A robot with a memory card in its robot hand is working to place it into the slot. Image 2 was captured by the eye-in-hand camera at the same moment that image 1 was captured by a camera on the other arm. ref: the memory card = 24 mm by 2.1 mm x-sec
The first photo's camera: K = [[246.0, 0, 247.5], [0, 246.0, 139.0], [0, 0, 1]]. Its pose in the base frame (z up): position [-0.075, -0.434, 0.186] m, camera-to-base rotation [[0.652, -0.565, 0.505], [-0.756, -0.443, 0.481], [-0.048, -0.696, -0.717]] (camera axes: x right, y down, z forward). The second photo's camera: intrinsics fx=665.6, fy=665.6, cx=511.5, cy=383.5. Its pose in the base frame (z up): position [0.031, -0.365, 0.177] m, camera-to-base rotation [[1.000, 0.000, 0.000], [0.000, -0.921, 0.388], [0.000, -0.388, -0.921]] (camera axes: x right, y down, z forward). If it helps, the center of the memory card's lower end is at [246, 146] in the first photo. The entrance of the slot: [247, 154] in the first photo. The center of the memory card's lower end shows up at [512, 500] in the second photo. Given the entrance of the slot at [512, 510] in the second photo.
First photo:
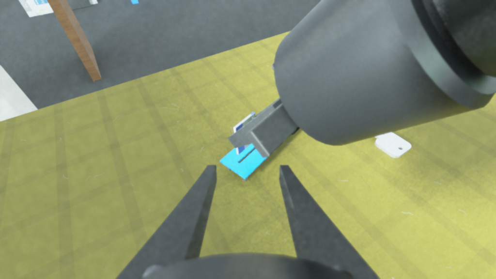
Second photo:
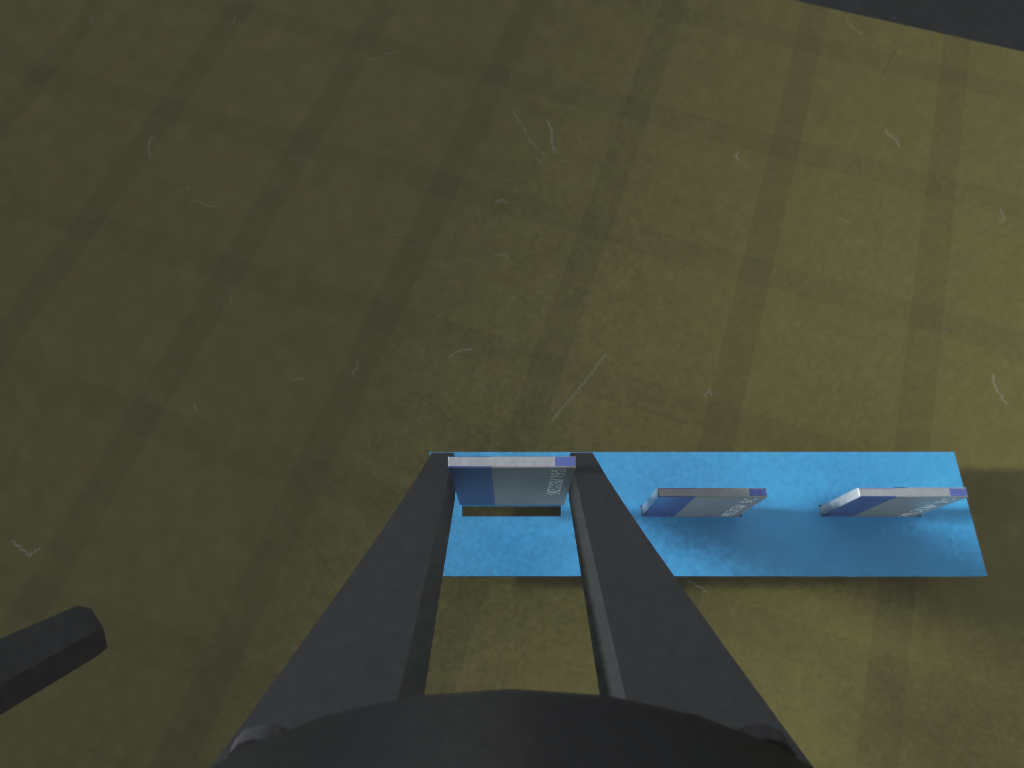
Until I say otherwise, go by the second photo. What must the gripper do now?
It's lined up and straight, so push it straight in.
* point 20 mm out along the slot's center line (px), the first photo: [246, 139]
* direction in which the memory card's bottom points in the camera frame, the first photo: [0.05, 0.70, 0.72]
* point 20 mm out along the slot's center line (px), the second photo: [511, 491]
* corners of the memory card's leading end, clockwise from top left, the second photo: [460, 495], [563, 495], [563, 504], [460, 504]
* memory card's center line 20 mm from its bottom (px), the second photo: [512, 478]
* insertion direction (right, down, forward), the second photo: [0.00, 0.39, 0.92]
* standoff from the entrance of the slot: 11.1 mm
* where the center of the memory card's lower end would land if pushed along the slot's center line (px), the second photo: [512, 510]
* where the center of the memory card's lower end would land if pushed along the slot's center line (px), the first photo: [247, 154]

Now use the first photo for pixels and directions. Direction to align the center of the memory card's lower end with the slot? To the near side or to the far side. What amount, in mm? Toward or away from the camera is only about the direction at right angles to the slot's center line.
0.0 mm
